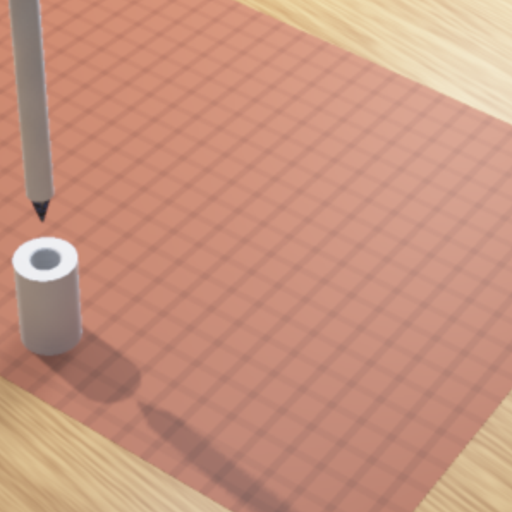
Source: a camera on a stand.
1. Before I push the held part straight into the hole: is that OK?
Yes. It's lined up and straight, so guide it straight in.
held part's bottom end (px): x=42, y=222
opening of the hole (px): x=45, y=258
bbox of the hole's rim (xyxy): [29, 248, 61, 269]
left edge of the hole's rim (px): x=29, y=260
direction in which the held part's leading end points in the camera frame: [-0.10, 0.76, 0.65]
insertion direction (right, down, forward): [-0.10, 0.76, 0.65]
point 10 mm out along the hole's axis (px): x=43, y=236
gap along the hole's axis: 16.1 mm
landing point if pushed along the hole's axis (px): x=45, y=258
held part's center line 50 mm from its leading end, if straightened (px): x=32, y=97
